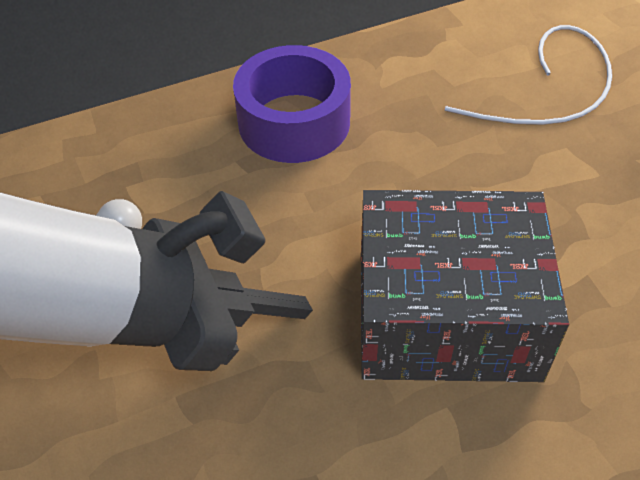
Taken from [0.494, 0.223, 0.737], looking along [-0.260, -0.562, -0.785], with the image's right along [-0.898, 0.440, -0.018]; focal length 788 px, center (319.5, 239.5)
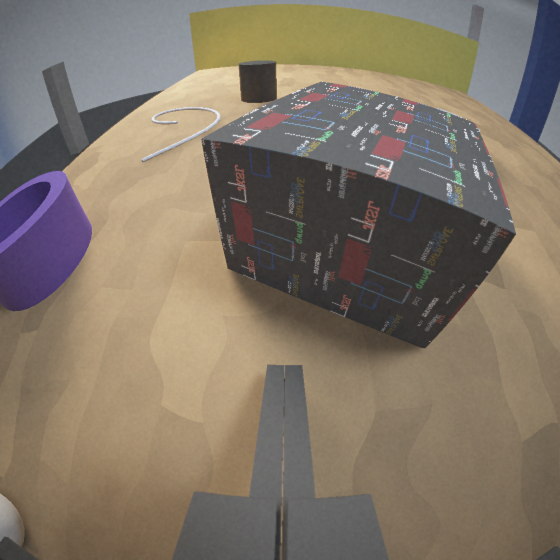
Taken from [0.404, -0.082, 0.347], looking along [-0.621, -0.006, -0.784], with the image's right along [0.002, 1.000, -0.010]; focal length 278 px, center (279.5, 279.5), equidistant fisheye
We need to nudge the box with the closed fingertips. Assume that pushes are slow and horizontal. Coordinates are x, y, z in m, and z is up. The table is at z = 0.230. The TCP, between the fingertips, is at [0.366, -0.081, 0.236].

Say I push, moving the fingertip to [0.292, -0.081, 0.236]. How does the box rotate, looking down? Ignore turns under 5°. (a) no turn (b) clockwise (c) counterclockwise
b

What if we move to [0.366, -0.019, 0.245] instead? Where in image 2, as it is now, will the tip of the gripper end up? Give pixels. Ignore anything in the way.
[429, 357]
